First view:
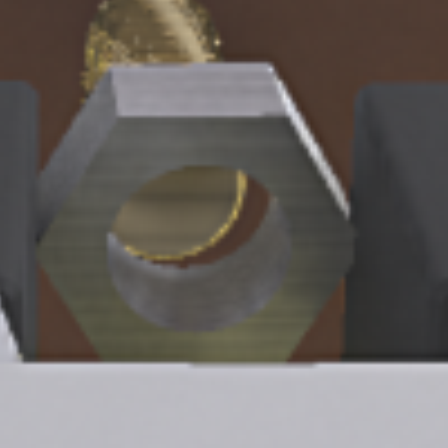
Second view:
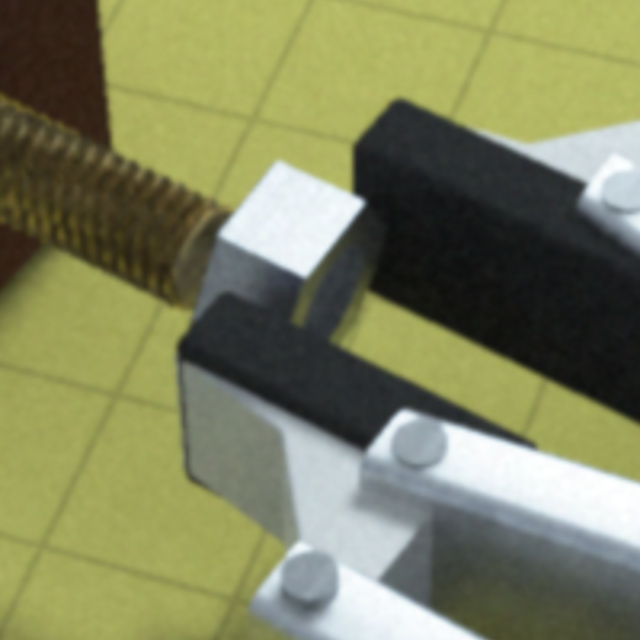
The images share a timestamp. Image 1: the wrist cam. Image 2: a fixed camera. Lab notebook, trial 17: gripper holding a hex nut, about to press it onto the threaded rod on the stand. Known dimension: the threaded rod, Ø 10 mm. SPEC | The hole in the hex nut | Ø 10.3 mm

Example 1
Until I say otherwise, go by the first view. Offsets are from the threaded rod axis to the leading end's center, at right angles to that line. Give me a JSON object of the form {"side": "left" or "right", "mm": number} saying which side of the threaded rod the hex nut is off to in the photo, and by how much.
{"side": "right", "mm": 1.2}
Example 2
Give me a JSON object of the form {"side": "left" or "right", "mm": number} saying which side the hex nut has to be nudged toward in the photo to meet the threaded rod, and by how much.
{"side": "left", "mm": 1.2}
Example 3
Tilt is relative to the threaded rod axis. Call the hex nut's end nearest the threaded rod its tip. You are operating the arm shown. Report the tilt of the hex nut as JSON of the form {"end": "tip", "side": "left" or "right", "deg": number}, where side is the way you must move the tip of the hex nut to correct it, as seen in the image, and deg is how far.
{"end": "tip", "side": "right", "deg": 3}
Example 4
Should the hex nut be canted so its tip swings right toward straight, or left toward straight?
Right
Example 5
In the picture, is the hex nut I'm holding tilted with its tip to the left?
Yes
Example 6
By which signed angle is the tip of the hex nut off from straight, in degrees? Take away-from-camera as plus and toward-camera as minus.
-4°
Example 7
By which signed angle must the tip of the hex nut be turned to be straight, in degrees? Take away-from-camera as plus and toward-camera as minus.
+4°
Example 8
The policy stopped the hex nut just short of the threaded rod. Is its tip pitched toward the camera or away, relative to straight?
Its tip is pitched toward the camera.
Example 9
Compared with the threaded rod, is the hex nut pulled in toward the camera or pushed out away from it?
Pulled in
